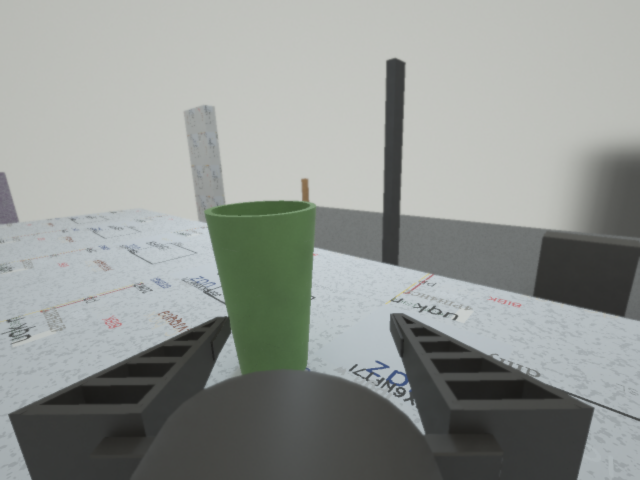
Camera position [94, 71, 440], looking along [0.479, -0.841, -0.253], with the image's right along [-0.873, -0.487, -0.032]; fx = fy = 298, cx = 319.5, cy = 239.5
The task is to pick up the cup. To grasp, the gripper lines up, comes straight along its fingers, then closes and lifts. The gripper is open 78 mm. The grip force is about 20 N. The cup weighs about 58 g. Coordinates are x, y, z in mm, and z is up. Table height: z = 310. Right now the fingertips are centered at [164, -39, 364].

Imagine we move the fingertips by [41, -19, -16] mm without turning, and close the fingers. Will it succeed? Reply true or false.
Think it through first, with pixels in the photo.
Open fingertips: [208, 317] and [332, 314]
Their height above the table: 38 mm
Way in: clear.
The fingers overlap it by 20 mm from their tips.
Width at the pads: 49 mm
Once gripped, the pads press on it about 10° from head-on.
Weight: about 58 g
Center of mass: [268, 292]
The pads can hold that.
Answer: true
